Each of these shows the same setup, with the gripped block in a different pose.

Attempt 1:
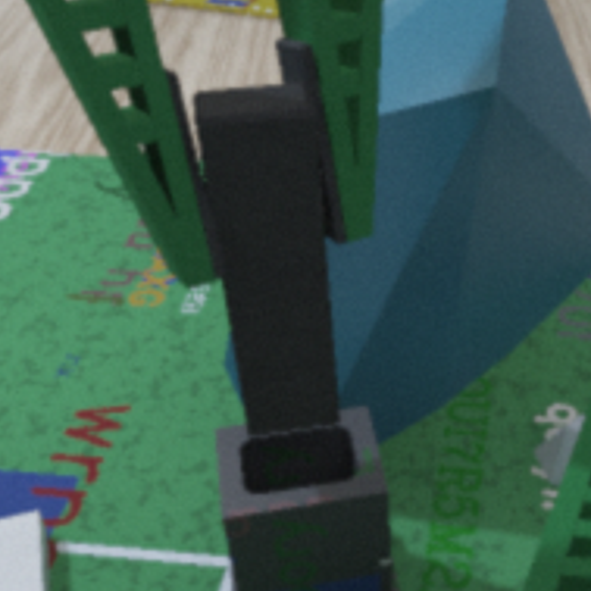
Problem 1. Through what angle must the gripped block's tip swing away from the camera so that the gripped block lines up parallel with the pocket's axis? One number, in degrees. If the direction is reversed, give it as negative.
0
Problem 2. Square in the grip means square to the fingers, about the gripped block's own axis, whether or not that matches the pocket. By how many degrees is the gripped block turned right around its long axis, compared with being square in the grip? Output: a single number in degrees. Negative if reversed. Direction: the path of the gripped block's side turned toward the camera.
-17
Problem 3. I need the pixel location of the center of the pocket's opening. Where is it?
x=298, y=458
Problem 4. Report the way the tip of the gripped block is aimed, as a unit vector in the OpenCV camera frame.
[-0.01, 0.74, 0.67]
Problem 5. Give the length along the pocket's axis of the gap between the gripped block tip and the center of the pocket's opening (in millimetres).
10

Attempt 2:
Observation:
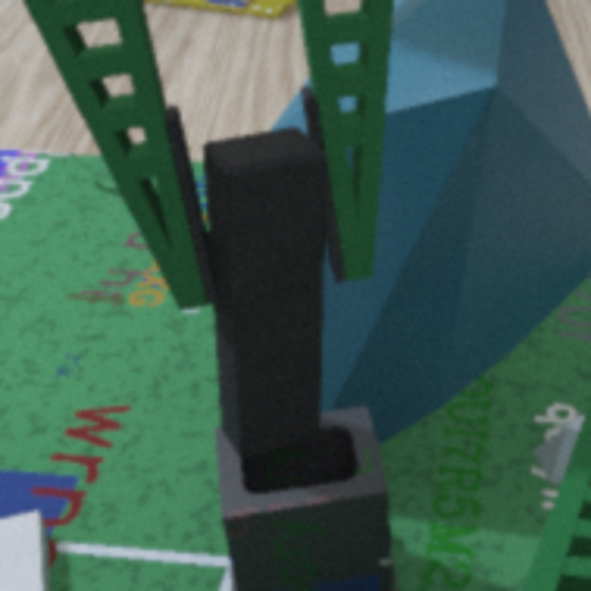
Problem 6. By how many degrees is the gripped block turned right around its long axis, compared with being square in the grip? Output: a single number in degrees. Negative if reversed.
+19
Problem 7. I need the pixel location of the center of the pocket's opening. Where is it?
x=298, y=458
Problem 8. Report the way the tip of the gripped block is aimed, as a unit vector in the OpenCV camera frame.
[-0.10, 0.75, 0.66]
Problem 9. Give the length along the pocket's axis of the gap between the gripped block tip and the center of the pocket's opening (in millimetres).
1
